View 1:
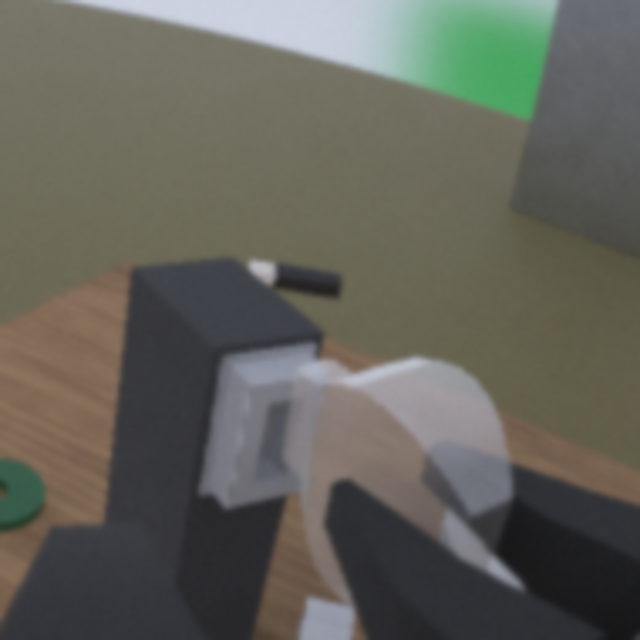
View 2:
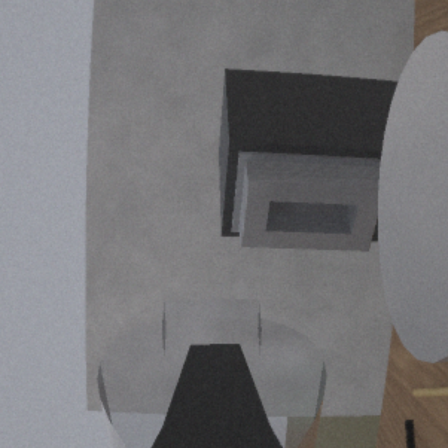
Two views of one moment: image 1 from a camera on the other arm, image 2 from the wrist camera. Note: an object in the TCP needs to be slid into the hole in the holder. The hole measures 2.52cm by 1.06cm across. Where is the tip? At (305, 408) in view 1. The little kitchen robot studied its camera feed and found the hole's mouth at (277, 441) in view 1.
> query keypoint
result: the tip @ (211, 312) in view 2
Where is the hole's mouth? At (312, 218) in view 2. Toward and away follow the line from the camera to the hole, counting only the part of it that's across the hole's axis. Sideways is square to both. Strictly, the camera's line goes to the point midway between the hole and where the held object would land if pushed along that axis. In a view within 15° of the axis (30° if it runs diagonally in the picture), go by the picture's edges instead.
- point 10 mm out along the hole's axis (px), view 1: (298, 463)
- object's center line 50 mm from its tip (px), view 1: (460, 540)
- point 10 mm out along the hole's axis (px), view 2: (317, 241)
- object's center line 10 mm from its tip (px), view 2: (211, 339)
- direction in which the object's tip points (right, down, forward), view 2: [-0.01, -0.56, 0.83]
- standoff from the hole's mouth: 24.1 mm
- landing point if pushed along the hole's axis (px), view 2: (211, 252)
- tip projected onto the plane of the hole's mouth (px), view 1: (249, 355)
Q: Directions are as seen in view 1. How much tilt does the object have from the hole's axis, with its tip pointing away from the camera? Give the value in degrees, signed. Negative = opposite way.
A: -3
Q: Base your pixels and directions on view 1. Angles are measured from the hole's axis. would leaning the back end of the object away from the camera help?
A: no
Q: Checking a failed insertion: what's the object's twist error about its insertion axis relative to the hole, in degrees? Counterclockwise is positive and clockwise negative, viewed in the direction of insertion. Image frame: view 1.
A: 4°
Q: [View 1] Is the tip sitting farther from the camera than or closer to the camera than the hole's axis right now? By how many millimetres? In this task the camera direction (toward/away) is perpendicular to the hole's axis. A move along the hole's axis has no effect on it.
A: closer, 29.2 mm
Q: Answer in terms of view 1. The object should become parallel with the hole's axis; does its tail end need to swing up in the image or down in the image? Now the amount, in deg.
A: down, 4 degrees
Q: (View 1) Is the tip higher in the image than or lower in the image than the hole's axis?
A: higher
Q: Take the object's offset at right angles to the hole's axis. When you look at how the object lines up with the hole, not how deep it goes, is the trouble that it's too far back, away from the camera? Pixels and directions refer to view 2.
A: Yes
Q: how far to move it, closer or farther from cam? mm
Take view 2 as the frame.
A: closer, 8.5 mm
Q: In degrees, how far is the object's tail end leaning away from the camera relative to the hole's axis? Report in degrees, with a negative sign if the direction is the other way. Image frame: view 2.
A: -5
